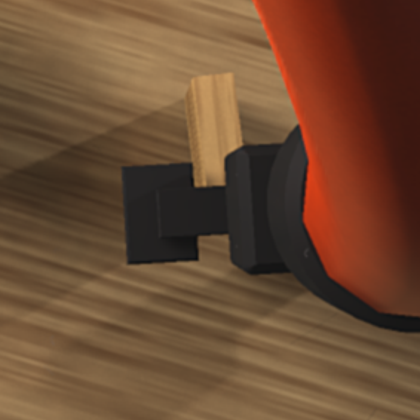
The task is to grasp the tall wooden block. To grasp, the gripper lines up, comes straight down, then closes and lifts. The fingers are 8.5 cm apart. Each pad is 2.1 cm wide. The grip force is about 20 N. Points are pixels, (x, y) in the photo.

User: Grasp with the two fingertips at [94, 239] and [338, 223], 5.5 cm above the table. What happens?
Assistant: It slips out as the fingers close.
